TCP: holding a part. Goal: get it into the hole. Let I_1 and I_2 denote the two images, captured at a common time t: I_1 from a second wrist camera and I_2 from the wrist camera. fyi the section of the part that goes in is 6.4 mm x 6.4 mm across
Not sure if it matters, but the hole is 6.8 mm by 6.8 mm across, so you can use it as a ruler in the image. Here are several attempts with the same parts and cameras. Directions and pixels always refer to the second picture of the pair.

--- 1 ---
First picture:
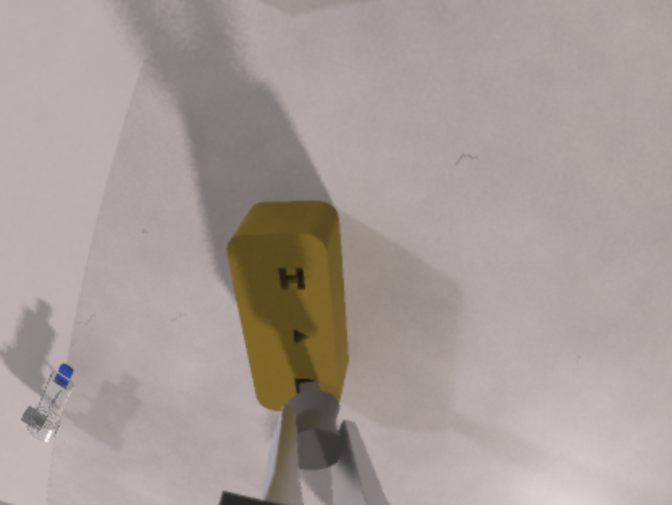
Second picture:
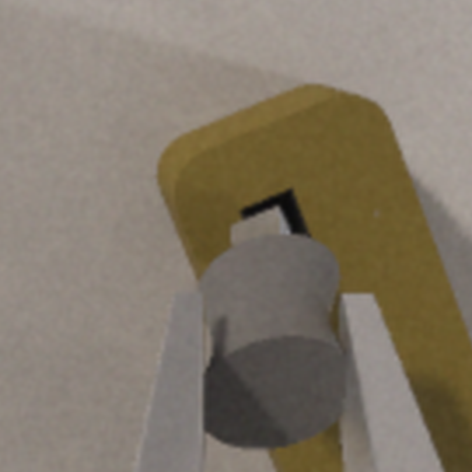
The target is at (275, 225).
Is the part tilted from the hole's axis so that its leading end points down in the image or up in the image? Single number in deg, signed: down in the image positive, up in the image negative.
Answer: -19
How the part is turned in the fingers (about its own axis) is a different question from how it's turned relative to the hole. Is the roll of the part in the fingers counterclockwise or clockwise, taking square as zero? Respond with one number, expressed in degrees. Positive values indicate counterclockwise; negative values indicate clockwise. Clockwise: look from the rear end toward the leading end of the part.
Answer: 25
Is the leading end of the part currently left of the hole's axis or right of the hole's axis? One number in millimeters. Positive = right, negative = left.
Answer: -1.7
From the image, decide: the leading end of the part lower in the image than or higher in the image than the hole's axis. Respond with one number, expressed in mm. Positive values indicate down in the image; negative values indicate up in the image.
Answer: 1.0
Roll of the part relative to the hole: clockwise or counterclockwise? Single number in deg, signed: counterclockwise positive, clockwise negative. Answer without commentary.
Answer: 4

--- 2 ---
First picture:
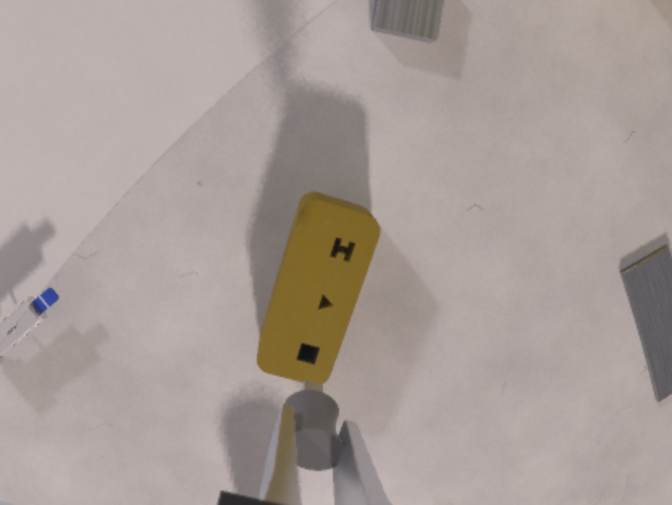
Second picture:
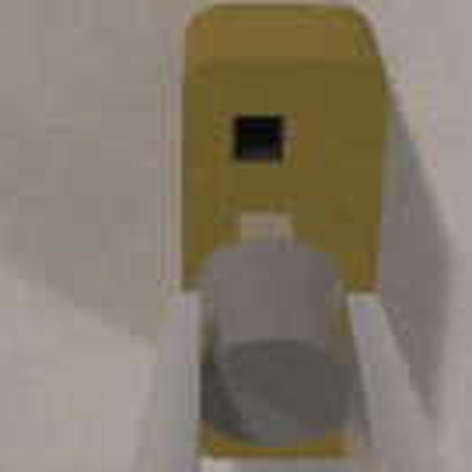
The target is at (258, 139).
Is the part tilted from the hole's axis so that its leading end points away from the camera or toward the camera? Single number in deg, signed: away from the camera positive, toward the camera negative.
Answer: 0
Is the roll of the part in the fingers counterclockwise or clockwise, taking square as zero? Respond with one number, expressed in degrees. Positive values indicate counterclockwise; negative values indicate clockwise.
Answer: 0
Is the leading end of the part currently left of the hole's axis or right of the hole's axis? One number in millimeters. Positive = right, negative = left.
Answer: 0.0
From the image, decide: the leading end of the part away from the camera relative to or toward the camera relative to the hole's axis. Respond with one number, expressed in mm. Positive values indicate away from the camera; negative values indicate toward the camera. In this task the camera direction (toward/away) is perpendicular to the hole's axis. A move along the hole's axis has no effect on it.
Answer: 0.0
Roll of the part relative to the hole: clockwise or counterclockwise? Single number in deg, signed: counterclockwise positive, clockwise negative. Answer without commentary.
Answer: 0

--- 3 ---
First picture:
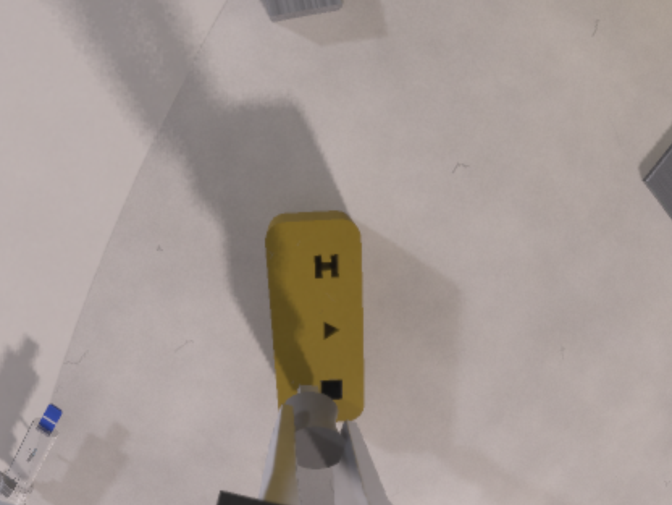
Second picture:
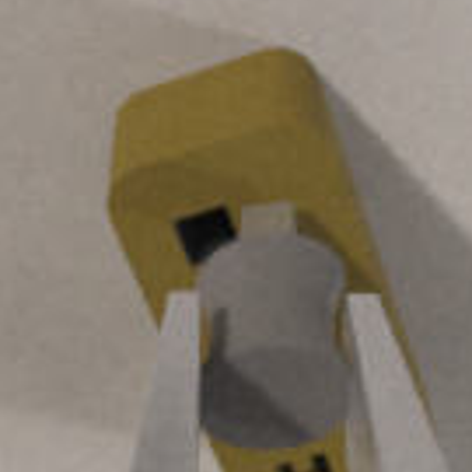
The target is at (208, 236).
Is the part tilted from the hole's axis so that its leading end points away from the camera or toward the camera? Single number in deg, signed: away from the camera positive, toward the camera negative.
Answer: -1
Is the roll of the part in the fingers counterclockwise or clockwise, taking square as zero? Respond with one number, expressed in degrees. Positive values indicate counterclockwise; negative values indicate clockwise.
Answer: 11
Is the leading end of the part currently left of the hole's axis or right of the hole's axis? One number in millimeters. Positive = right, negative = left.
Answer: 7.9
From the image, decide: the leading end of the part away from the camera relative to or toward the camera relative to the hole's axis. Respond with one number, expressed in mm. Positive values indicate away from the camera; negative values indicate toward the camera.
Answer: -2.3
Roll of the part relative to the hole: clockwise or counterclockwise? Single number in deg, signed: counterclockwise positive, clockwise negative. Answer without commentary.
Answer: -9

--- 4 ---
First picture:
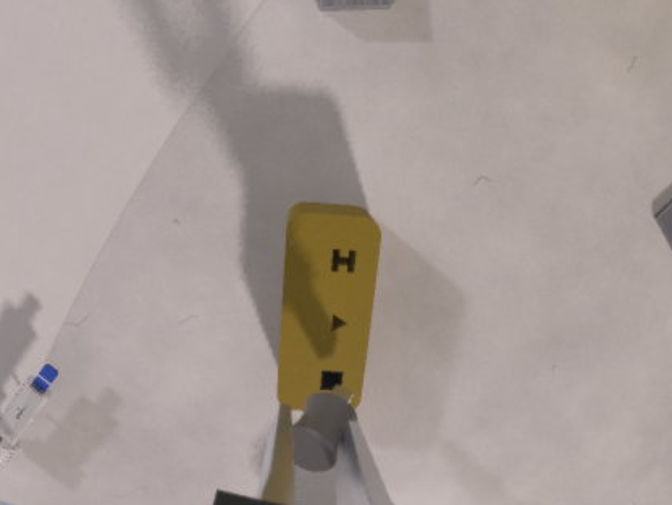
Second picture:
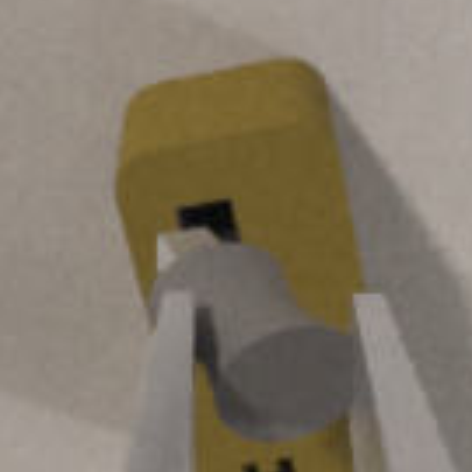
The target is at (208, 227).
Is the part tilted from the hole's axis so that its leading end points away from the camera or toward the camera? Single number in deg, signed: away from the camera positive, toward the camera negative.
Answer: 5
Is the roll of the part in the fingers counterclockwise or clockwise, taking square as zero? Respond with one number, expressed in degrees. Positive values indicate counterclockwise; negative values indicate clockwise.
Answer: 1
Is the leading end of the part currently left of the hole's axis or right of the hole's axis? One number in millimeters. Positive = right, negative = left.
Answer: -3.5
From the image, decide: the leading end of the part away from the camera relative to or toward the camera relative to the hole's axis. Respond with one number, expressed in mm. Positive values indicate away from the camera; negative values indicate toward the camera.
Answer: -0.4
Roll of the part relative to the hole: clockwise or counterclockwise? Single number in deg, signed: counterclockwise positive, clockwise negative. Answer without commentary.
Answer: -13

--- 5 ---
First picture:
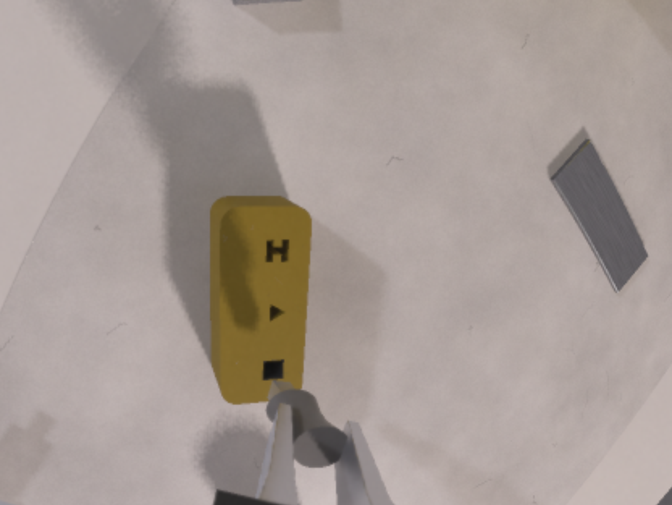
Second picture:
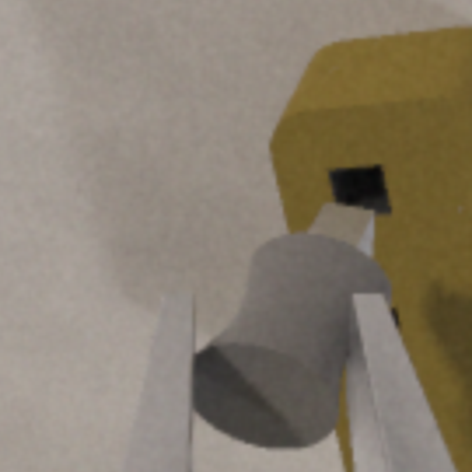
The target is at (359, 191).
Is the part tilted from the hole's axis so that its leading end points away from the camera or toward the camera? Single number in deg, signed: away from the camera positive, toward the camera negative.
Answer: -2
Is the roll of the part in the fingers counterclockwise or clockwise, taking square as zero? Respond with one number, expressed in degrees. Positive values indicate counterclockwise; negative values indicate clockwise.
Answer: 0
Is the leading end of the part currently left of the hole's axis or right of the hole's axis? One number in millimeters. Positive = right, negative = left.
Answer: 0.4
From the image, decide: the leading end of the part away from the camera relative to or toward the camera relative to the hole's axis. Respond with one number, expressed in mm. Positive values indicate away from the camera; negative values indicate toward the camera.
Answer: -1.7
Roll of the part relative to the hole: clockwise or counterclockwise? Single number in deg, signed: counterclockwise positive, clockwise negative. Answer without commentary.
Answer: -14

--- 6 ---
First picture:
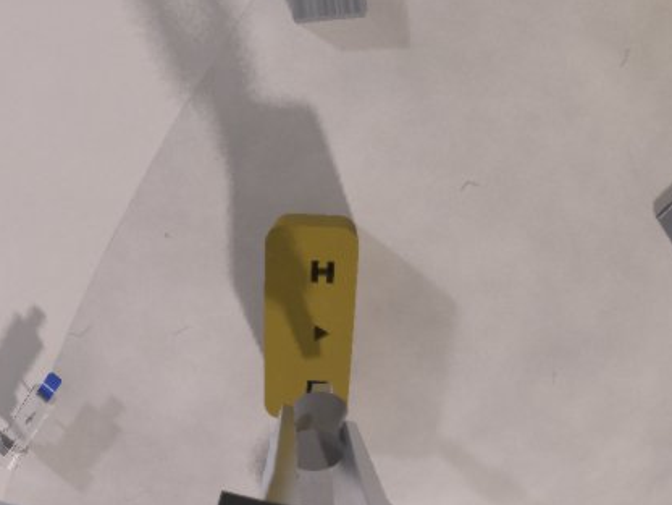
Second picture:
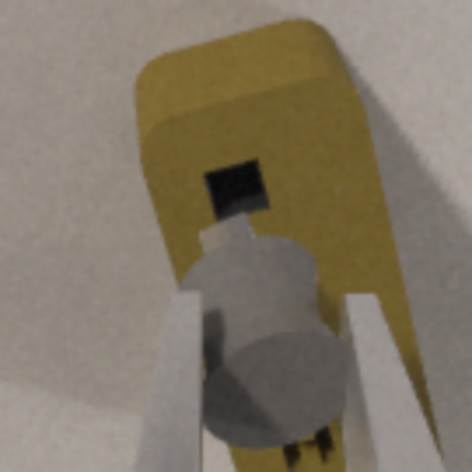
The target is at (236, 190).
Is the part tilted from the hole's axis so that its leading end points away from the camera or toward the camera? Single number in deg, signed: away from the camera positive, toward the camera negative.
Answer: 0
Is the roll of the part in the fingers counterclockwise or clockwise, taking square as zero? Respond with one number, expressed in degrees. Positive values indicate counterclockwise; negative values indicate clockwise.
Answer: 23
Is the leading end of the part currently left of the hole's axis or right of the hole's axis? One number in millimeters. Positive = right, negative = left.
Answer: -2.1
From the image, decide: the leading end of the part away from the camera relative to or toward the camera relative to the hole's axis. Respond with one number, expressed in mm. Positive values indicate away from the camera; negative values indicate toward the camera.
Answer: 3.4
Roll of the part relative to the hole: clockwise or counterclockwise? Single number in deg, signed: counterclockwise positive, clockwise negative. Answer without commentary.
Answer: 8
